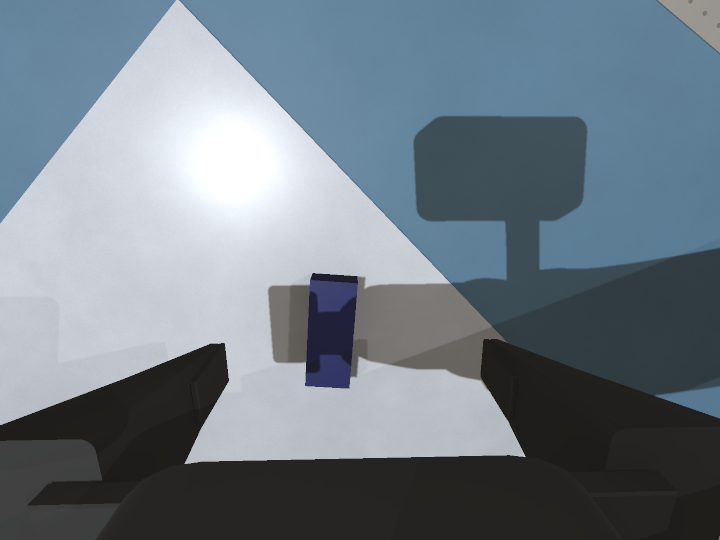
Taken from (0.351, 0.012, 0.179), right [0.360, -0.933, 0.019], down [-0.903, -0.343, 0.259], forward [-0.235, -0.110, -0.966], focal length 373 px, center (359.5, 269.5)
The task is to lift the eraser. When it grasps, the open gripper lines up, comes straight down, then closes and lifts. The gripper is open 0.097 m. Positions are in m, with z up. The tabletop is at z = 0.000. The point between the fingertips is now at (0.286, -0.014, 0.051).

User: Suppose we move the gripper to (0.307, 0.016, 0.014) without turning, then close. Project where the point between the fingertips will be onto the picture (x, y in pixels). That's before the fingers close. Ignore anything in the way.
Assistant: (309, 258)

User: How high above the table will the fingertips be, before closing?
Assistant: 0.014 m

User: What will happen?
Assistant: The fingers miss it, and close on air.

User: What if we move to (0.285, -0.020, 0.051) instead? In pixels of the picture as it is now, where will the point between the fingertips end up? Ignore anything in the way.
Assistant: (369, 366)

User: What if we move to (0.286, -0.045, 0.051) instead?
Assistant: (428, 384)

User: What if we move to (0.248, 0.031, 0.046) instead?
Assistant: (217, 397)
